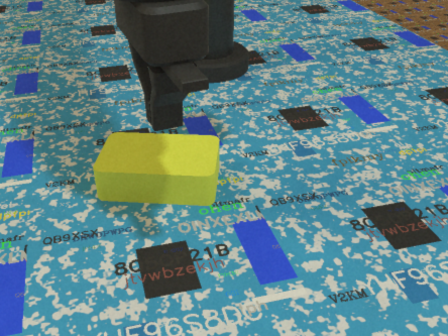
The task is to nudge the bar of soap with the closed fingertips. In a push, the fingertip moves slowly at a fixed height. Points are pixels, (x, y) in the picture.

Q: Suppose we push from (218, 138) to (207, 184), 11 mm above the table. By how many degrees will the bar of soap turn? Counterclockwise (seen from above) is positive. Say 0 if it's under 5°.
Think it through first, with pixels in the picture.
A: In the picture, it goes mostly down.
The center of mass is at (159, 167).
The push's line passes right of the center of mass.
Pushing down, right of the center of mass, turns it clockwise.
Answer: -45
